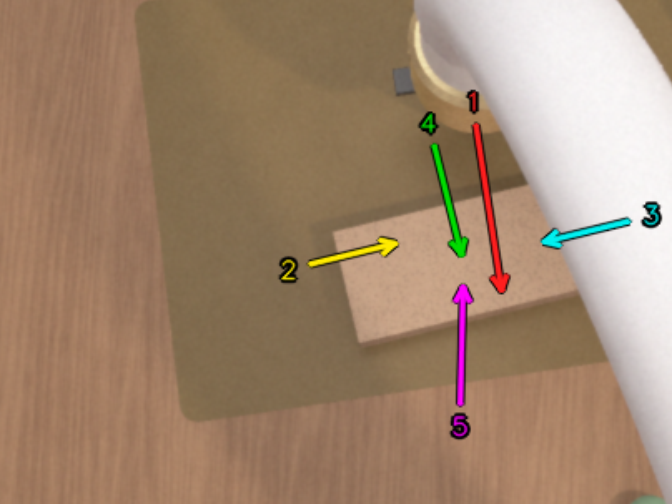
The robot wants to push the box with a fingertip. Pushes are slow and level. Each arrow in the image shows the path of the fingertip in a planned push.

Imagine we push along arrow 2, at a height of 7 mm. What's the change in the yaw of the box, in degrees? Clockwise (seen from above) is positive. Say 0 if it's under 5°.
10
